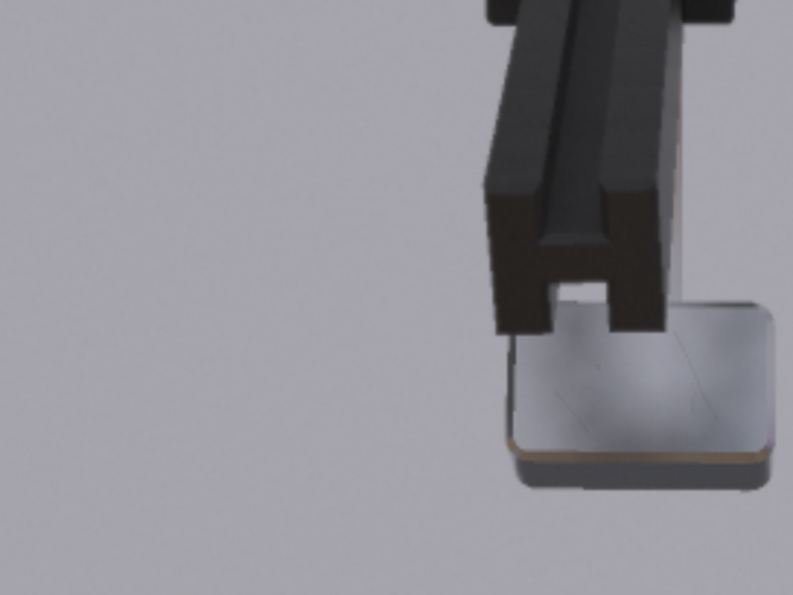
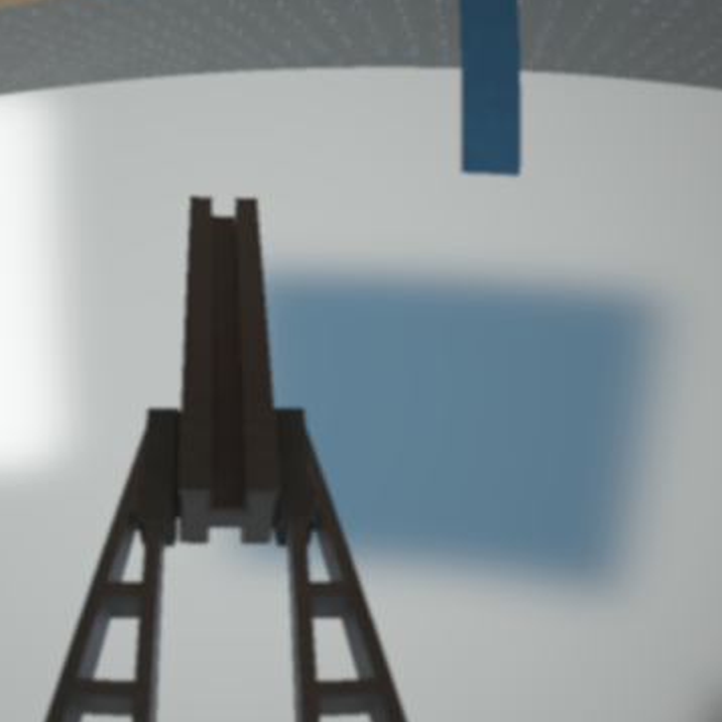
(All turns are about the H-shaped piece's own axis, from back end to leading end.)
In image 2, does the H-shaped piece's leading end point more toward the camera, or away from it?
Away
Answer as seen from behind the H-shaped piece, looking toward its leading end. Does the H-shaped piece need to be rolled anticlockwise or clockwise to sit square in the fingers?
Anticlockwise
